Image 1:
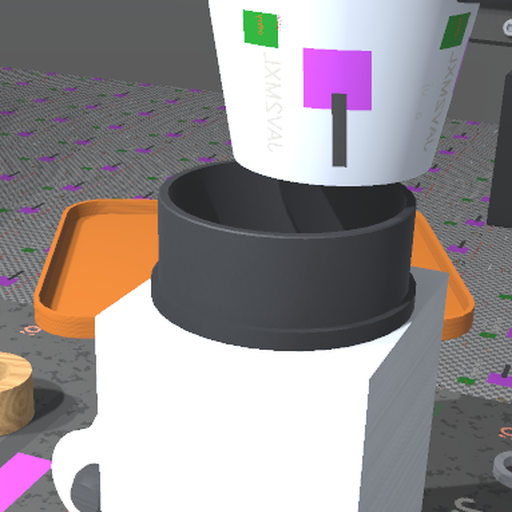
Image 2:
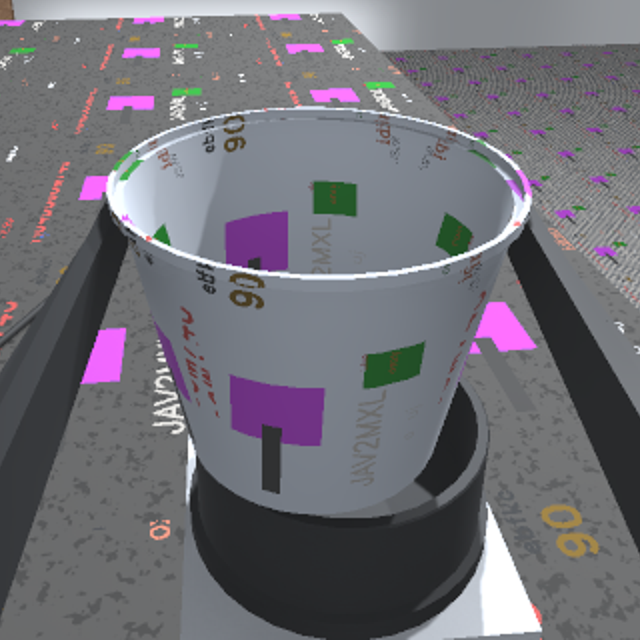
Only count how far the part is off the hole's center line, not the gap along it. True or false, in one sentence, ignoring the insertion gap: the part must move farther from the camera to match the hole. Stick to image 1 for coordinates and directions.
False, it must not move farther from the camera.

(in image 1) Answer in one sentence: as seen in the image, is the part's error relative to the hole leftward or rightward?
Its error is rightward.

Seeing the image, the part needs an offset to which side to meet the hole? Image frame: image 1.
The left
